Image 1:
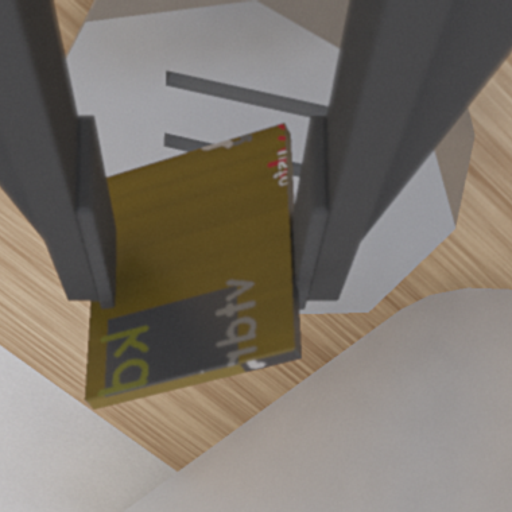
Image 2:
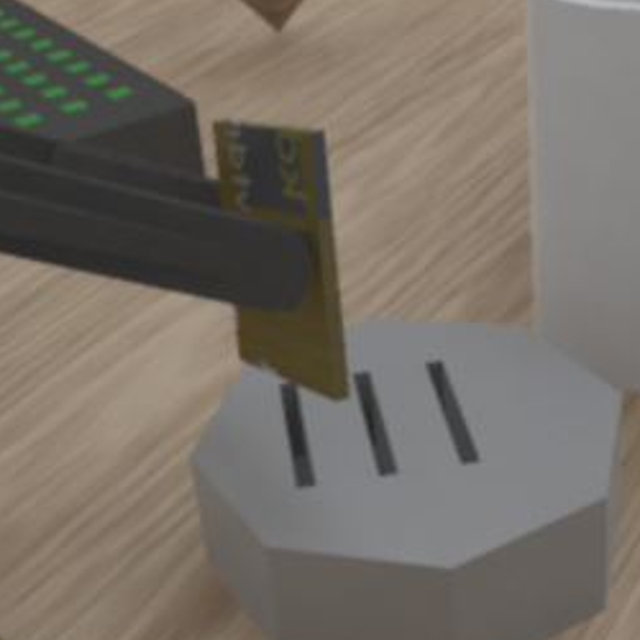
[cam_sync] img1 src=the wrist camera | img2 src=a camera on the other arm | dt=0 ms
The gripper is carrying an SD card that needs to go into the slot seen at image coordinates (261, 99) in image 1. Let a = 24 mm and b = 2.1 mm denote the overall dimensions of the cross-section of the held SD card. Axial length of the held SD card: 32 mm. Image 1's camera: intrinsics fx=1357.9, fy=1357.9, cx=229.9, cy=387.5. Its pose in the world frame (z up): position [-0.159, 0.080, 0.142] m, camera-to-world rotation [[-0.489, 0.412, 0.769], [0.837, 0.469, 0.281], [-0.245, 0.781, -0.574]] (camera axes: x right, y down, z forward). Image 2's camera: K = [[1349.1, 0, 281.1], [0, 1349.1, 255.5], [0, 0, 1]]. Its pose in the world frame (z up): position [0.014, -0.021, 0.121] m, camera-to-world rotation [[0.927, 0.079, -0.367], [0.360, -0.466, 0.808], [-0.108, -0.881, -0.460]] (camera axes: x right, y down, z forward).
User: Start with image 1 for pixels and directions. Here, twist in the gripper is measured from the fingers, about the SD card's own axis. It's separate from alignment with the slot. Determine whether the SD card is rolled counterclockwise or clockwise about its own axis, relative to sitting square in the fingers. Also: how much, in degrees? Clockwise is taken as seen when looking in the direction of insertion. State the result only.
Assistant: 23.6 degrees counterclockwise
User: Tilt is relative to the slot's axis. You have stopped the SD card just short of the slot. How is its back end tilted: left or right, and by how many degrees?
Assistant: Right, 14.9°
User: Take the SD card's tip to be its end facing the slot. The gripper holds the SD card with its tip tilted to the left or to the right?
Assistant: The tip is tilted to the left.
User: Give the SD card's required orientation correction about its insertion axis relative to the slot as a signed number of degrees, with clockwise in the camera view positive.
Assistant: 26.2°
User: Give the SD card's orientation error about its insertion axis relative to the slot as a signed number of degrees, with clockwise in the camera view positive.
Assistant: -26.2°
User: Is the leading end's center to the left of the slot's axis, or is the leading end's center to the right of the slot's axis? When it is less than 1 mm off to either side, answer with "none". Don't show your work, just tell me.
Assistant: Left
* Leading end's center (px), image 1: [192, 156]
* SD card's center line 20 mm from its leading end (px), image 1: [191, 290]
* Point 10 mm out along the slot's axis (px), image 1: [242, 155]
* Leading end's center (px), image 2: [291, 378]
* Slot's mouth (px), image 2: [296, 431]
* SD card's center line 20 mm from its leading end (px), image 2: [275, 222]
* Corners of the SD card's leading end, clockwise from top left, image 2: [239, 361], [252, 357], [350, 398], [335, 403]
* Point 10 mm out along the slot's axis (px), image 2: [288, 368]
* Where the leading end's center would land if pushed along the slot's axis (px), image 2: [301, 456]
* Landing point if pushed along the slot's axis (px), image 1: [217, 89]
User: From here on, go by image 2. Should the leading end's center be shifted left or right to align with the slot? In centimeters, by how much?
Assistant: 0.02 cm left
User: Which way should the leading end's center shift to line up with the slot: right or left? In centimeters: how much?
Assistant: 0.02 cm left
